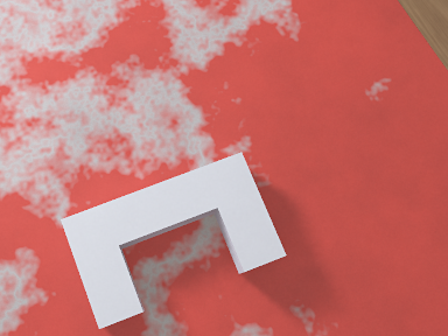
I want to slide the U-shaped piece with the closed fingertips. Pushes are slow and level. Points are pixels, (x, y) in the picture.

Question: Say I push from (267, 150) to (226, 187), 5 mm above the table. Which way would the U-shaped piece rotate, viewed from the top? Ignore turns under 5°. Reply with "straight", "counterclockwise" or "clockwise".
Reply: straight
